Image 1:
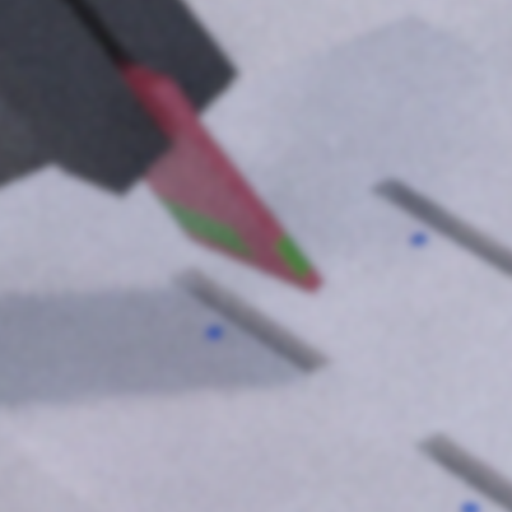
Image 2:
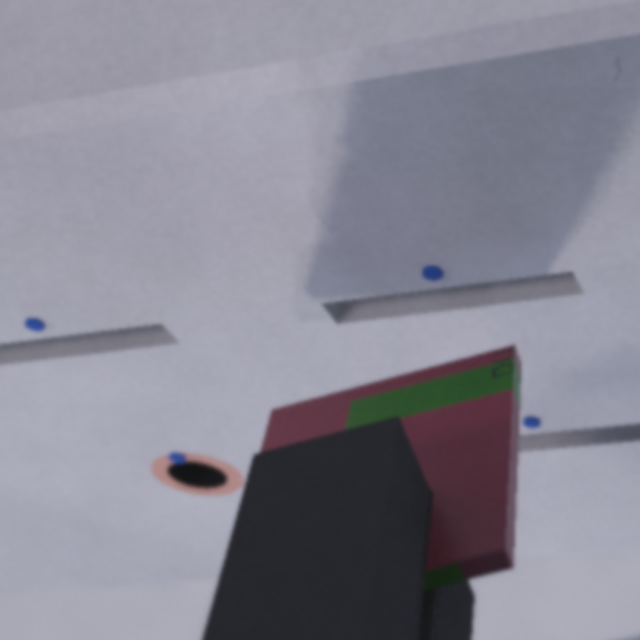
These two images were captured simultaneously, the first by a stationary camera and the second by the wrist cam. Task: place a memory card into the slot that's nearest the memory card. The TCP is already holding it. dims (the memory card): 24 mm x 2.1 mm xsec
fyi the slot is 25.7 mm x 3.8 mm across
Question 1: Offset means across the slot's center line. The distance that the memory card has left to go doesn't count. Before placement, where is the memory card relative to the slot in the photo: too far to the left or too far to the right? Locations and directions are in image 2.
It's too far to the left.

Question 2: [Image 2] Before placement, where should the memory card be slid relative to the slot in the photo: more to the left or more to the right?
It should be slid more to the right.

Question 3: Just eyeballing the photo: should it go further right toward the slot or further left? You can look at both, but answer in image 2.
It should go further right.

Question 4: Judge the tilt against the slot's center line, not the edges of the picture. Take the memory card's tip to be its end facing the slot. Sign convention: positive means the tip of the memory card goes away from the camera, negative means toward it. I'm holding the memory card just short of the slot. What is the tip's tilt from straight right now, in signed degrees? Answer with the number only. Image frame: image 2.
29

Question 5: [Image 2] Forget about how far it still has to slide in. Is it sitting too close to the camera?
No

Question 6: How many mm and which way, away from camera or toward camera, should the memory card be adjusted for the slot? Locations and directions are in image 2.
0.7 mm toward the camera.
